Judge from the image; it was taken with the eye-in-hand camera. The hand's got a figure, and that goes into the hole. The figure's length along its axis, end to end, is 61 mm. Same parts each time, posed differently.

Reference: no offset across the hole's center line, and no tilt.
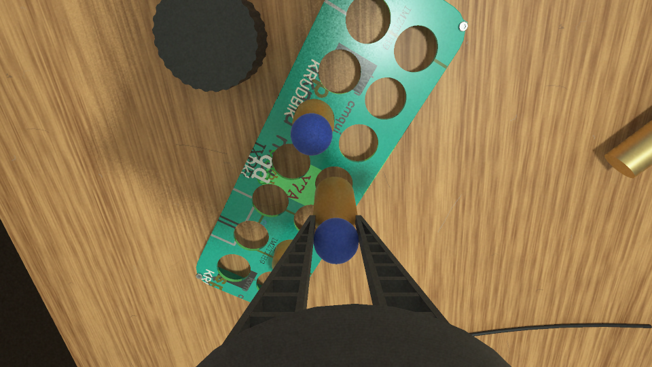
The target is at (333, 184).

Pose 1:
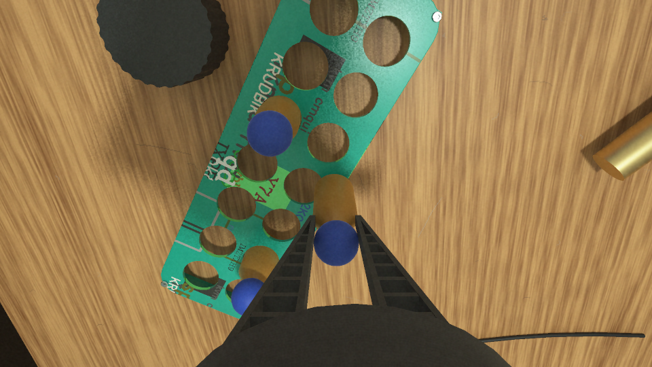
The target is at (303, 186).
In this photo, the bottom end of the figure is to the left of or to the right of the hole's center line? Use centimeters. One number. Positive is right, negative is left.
1.83
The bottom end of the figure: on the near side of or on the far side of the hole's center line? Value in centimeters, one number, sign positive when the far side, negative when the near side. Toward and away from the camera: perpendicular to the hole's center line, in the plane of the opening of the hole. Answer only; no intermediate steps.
0.07
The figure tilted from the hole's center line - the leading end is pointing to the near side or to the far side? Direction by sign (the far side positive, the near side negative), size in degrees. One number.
-3.7

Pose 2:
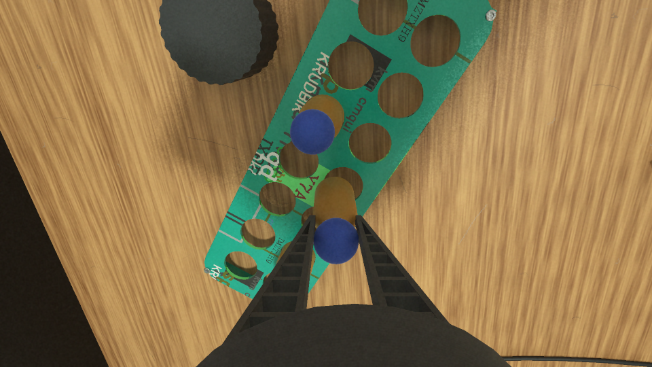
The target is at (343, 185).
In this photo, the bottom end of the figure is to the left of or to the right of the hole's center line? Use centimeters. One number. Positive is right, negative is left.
-0.38
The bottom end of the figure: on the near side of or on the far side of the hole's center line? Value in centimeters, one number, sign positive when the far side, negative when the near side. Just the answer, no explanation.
0.50
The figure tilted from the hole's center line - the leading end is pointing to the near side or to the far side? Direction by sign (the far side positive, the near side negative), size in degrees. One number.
1.8

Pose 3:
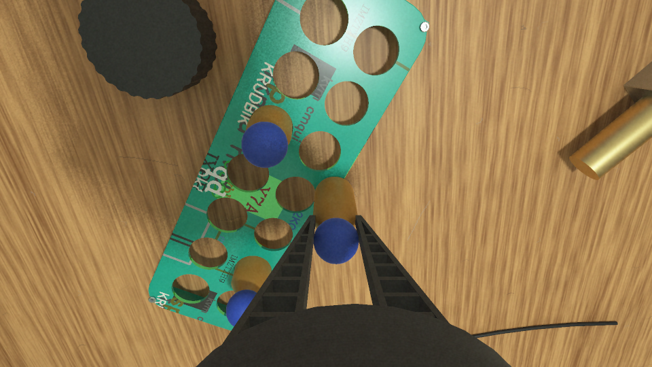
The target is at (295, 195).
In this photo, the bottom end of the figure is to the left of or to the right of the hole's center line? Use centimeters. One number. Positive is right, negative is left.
2.31

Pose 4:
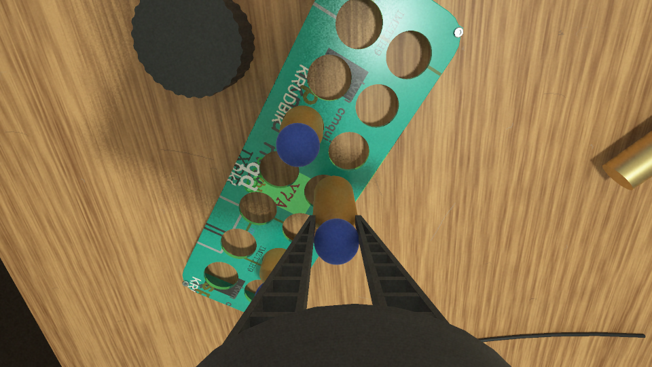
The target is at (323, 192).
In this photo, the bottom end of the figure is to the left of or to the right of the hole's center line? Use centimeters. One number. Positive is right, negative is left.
0.62
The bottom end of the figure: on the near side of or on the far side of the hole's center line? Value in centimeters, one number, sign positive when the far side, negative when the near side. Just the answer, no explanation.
-0.30
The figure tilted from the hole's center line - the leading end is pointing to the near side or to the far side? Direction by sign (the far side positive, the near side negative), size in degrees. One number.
0.0

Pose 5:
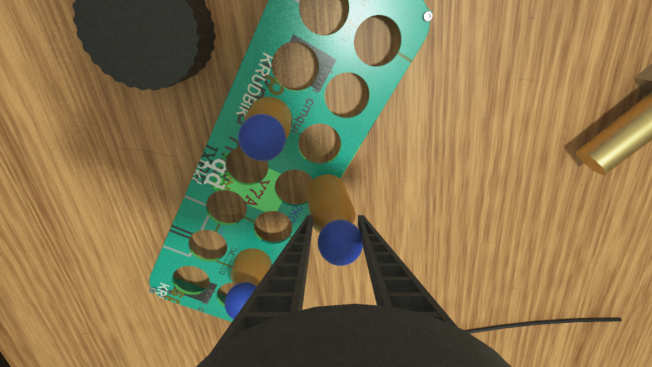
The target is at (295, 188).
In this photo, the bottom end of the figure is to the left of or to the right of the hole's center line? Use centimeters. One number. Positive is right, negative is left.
1.83
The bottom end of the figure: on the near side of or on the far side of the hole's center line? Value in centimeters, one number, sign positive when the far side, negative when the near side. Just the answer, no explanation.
0.23
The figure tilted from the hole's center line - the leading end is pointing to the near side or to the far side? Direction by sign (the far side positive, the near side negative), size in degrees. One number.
-2.0

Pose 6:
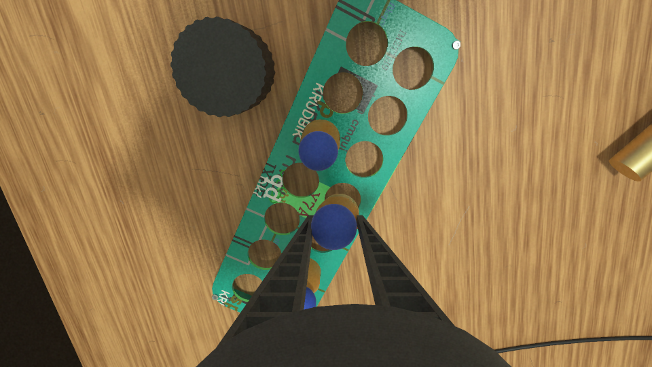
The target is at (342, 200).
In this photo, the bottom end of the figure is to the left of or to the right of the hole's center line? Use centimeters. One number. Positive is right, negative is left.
-0.23
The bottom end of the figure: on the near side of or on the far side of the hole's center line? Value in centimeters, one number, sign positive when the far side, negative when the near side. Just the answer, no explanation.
0.01
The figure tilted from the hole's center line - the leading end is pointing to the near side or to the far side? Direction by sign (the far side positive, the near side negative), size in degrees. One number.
16.3

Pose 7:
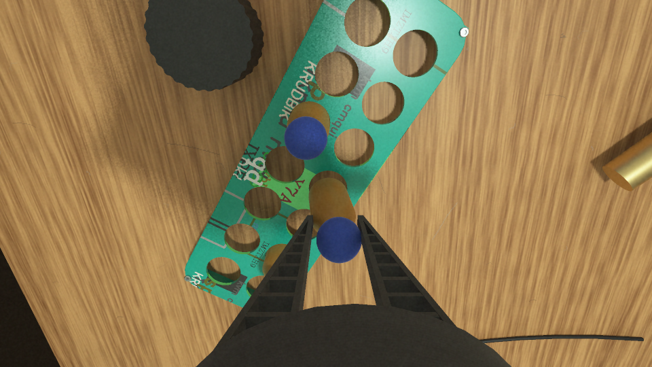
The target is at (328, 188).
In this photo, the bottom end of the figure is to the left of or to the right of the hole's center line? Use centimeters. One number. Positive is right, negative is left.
0.00
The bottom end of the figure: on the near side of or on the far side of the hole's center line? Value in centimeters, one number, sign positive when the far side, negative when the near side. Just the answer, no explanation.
0.00
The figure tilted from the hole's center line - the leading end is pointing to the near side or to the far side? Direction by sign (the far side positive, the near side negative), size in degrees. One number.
1.5
